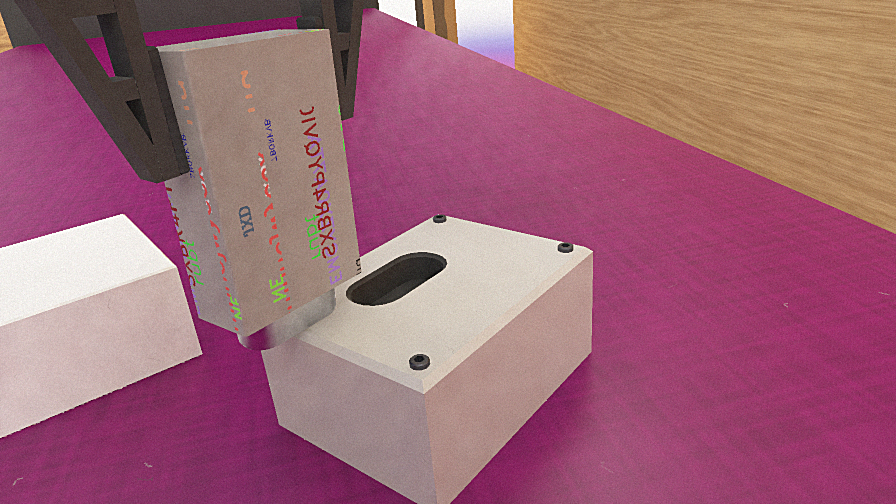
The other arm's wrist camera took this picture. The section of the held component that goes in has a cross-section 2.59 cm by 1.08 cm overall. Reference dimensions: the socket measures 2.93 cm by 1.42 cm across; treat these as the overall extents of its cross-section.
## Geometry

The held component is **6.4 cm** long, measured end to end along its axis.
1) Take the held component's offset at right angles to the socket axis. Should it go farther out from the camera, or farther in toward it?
Farther out from the camera, 15 mm.
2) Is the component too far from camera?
No
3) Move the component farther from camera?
Yes
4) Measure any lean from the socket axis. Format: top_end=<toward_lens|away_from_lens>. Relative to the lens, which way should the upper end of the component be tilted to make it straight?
top_end=toward_lens
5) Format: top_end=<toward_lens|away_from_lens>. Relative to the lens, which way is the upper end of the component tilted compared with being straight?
top_end=away_from_lens
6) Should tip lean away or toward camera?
away
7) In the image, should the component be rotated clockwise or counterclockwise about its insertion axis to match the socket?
clockwise
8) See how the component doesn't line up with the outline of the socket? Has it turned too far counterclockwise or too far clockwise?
counterclockwise
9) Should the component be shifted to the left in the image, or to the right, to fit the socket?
It should be shifted to the right.
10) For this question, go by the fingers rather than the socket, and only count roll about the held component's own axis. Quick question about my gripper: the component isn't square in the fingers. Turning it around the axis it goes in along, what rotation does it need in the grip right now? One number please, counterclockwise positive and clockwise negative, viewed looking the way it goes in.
-2°
